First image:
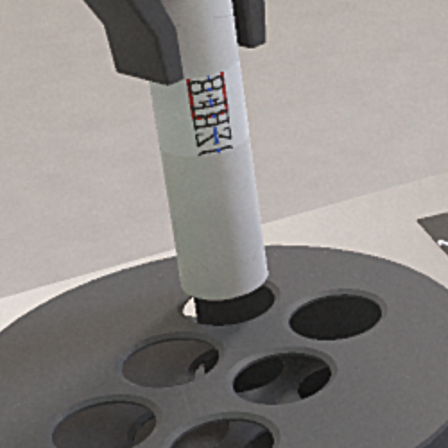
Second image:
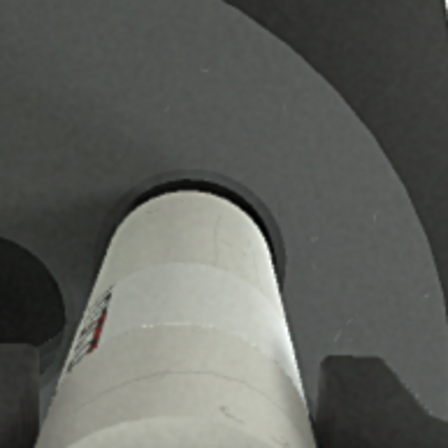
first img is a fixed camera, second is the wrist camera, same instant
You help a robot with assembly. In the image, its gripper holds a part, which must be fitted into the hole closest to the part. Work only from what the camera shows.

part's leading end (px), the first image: [224, 281]
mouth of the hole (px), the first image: [228, 300]
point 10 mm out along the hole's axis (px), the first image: [225, 273]
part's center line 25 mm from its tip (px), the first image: [214, 212]
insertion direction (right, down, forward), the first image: [0.05, 0.91, 0.42]
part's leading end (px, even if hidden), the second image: [188, 272]
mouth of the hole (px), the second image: [190, 264]
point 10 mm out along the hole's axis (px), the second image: [189, 278]
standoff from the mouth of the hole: 7.1 mm
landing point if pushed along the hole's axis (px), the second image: [189, 262]
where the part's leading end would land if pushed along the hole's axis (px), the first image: [227, 300]
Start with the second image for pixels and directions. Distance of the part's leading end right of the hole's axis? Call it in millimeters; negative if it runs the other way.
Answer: -0.2
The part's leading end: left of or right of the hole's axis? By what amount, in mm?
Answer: 0.2 mm left
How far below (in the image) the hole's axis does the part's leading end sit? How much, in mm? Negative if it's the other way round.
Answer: -0.4
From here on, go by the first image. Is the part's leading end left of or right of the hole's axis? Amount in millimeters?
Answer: 0.4 mm left
